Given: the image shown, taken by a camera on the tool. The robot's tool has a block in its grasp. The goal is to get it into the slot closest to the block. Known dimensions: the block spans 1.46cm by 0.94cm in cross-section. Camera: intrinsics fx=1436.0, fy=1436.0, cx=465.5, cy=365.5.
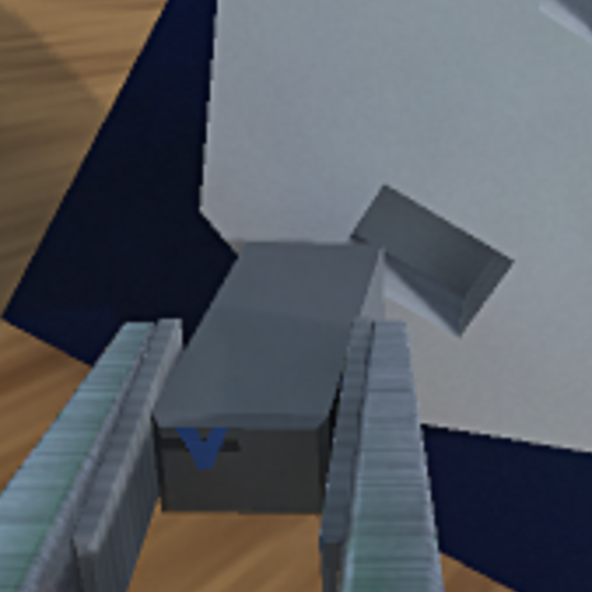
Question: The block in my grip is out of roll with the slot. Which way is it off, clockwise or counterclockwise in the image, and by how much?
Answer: Counterclockwise, by 33°.
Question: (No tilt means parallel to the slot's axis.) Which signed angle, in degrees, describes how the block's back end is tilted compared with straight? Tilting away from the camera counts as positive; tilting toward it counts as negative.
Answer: -5°
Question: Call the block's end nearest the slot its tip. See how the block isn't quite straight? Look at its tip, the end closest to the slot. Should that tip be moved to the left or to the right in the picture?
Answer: Left
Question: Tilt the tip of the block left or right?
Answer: Left
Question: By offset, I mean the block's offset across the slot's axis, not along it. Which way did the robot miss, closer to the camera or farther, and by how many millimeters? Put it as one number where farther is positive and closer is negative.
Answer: +3.4 mm
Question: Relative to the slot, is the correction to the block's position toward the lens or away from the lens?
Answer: Toward the lens
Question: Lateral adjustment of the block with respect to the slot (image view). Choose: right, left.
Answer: Right
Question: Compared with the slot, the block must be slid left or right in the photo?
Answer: Right
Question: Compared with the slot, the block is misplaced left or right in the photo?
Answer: Left
